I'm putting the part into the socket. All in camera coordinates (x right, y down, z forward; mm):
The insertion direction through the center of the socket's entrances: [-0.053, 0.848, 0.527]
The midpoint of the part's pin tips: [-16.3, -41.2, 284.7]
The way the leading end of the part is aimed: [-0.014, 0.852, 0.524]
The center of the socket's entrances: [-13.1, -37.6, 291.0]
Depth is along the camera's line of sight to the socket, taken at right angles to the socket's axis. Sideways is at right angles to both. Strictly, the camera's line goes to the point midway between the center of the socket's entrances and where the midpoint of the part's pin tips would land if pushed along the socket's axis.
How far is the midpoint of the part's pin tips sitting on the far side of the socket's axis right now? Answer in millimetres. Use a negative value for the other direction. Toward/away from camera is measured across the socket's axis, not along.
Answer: -3.3
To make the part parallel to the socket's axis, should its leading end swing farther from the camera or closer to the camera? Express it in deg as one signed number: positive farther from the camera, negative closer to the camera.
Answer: 0
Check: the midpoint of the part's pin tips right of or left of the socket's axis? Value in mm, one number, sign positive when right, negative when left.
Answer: -3.6
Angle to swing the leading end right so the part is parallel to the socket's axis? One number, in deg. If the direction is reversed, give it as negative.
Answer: -2
